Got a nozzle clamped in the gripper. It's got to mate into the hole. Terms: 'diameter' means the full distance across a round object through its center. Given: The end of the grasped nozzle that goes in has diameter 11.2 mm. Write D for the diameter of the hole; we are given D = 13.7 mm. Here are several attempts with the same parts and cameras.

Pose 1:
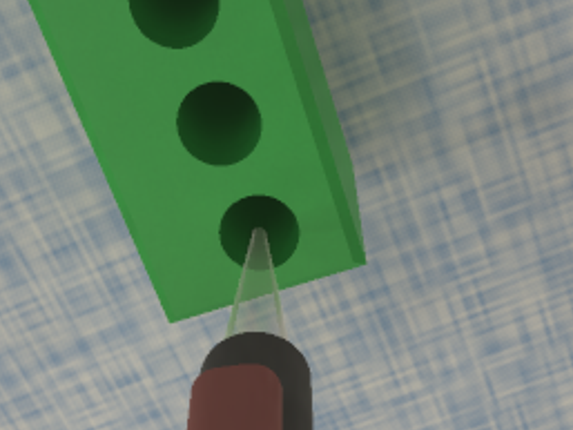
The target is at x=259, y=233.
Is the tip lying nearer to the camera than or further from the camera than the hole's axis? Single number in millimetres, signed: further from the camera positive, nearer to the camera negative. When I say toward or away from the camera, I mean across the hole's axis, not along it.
0.0
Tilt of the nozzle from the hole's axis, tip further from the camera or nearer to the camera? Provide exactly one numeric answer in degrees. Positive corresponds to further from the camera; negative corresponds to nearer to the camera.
0
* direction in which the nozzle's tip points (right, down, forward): [-0.02, -0.60, 0.80]

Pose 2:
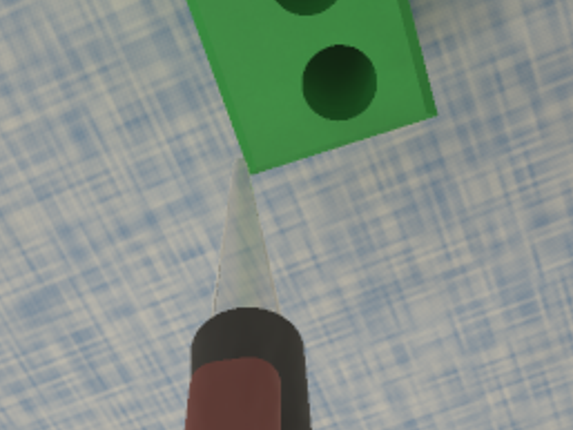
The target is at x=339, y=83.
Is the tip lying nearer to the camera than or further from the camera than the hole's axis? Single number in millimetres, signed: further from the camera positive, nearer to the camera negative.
2.2
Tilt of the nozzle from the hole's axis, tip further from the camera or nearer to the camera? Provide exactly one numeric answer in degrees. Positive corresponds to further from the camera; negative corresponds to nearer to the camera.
-8
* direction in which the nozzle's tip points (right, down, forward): [-0.06, -0.72, 0.69]

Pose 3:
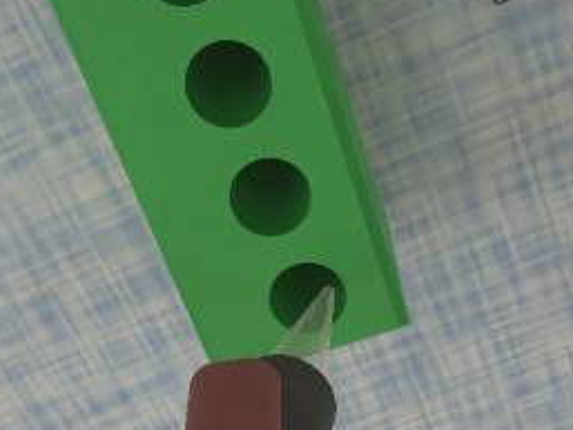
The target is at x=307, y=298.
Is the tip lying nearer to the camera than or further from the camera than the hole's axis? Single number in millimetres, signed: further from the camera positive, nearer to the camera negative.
-1.6
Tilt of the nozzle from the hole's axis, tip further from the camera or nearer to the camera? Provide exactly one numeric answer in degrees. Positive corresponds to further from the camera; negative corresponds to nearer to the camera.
9
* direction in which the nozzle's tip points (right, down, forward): [0.15, -0.48, 0.86]

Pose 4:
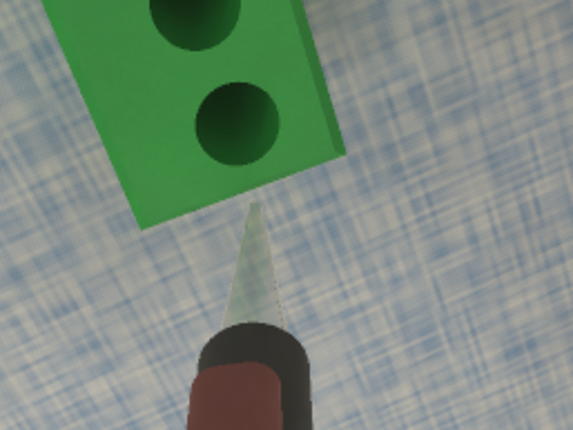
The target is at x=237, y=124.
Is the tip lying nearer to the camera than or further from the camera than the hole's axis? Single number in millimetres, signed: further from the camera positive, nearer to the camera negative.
14.1
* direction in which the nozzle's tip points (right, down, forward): [-0.03, -0.65, 0.76]

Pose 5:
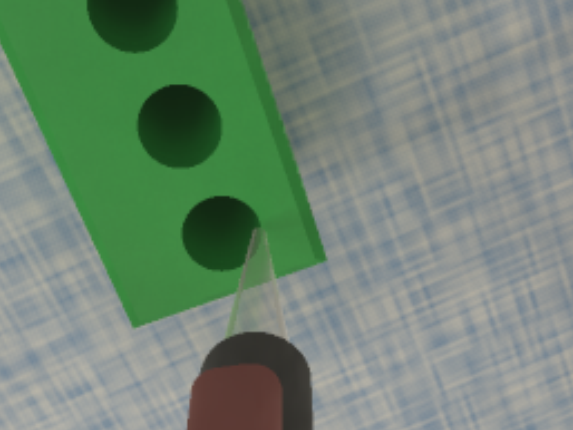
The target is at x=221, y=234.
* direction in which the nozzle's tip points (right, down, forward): [-0.02, -0.60, 0.80]
